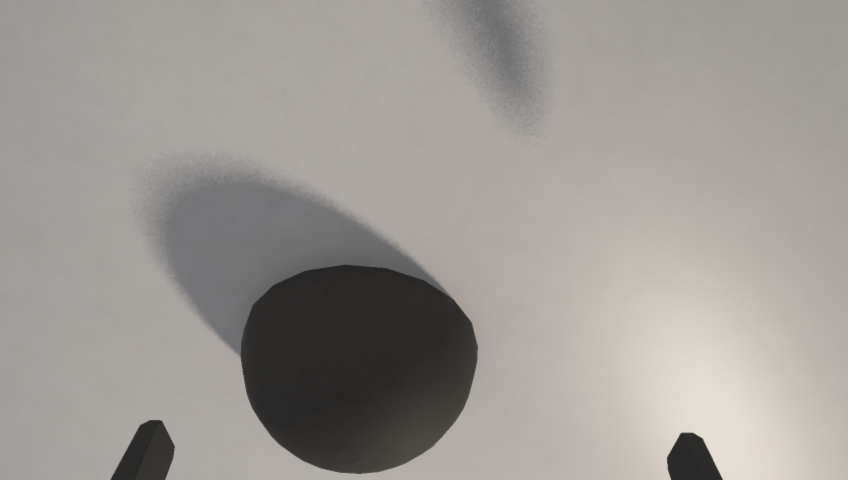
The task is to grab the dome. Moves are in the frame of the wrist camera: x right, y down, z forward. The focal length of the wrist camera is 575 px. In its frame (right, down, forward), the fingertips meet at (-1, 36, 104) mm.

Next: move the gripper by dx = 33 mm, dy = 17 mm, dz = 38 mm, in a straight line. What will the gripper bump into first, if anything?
The dome
